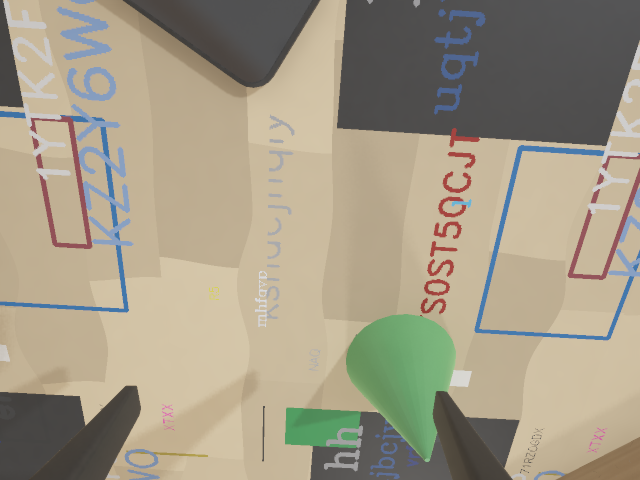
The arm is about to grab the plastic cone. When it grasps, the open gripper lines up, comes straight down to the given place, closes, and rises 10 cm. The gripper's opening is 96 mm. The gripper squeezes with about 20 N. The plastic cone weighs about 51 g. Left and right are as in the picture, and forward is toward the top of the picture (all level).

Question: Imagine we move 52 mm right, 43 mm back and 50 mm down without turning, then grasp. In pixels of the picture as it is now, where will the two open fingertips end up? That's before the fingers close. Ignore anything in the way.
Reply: [305, 392] and [508, 395]

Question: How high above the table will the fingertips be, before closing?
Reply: 26 mm

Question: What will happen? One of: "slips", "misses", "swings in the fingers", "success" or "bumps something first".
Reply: success

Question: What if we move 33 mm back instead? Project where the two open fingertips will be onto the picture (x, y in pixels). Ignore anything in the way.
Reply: [154, 470] and [424, 475]

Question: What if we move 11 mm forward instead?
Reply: [133, 371] and [437, 376]

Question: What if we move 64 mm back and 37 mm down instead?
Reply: [194, 446] and [400, 450]
